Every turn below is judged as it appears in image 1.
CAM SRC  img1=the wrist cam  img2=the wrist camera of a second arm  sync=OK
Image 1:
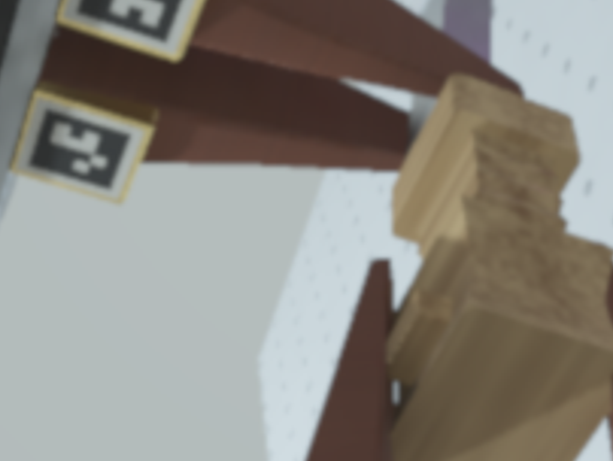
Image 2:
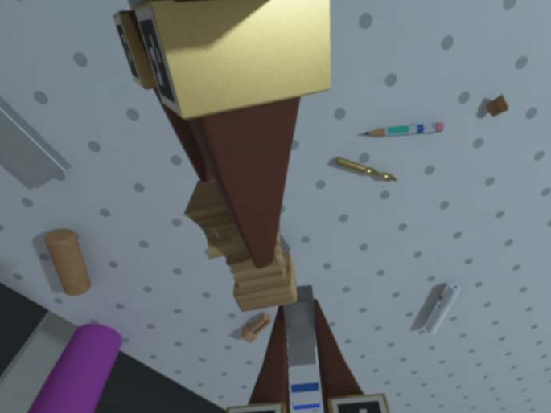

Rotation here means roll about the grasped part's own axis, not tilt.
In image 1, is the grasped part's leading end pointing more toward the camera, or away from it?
Away

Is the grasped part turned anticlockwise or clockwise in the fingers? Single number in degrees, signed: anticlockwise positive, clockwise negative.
-29

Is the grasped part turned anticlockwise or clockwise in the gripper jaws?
Clockwise
